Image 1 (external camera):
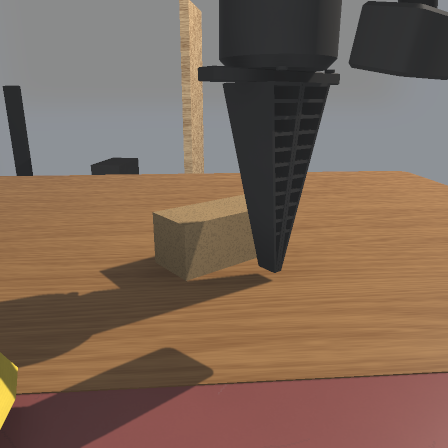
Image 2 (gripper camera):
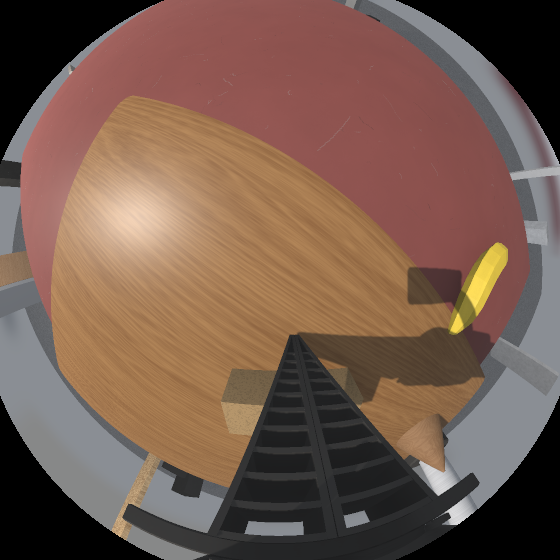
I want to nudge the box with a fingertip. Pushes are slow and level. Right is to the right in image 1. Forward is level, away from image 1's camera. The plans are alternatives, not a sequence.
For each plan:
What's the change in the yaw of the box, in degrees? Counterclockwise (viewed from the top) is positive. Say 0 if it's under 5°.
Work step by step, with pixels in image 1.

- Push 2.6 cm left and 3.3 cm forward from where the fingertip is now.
Center of mass: [223, 231]
Path: [269, 268] to [223, 248]
The line of the push goes through the center of mass.
That leaves almost no lever to turn it.
Answer: 0

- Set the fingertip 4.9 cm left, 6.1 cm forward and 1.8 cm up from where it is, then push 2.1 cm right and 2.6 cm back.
Center of mass: [223, 231]
Path: [191, 209] to [221, 220]
The line of the push goes through the center of mass.
That leaves almost no lever to turn it.
Answer: 0

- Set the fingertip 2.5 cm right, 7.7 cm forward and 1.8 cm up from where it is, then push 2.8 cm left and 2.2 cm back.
Center of mass: [223, 231]
Path: [292, 203] to [257, 211]
Looking along the push, its line passes 0.2 cm right of the center of mass.
That leaves almost no lever to turn it.
Answer: 0

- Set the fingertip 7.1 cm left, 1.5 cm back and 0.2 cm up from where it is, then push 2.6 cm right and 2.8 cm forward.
Center of mass: [223, 231]
Path: [141, 275] to [192, 256]
The line of the push goes through the center of mass.
That leaves almost no lever to turn it.
Answer: 0

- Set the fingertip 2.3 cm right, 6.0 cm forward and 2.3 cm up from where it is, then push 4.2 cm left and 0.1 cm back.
Center of mass: [223, 231]
Path: [294, 203] to [235, 203]
Looking along the push, its line passes 2.4 cm right of the center of mass.
Pushing on the right turns it counterclockwise.
Answer: 15

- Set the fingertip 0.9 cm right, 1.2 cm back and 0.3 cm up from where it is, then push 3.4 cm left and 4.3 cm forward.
Center of mass: [223, 231]
Path: [289, 272] to [226, 245]
The line of the push goes through the center of mass.
That leaves almost no lever to turn it.
Answer: 0

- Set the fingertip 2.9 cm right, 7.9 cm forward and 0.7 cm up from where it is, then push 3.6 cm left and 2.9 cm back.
Center of mass: [223, 231]
Path: [296, 218] to [251, 230]
The line of the push goes through the center of mass.
That leaves almost no lever to turn it.
Answer: 0
